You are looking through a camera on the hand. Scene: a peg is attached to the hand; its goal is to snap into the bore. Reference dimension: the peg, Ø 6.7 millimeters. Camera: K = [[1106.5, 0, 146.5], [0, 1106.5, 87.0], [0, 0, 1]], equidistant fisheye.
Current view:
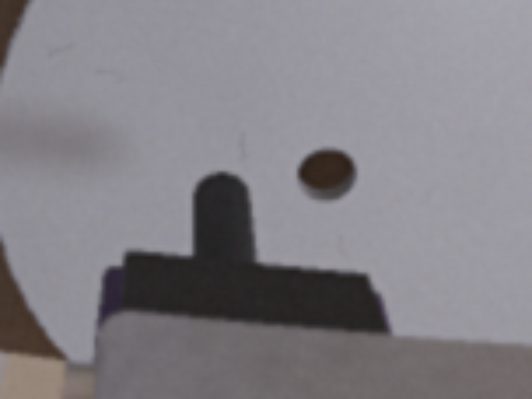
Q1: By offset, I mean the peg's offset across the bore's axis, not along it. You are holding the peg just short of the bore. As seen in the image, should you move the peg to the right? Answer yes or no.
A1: Yes

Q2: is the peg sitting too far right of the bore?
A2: no

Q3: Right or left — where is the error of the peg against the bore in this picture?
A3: Left

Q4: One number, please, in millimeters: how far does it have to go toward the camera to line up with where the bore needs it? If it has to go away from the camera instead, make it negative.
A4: -4.3 mm

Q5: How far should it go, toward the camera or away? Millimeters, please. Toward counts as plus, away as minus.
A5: -4.3 mm

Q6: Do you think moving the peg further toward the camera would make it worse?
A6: Yes

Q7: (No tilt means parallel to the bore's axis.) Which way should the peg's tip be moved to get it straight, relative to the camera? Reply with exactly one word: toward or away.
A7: toward

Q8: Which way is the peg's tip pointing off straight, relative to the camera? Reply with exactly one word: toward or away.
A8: away
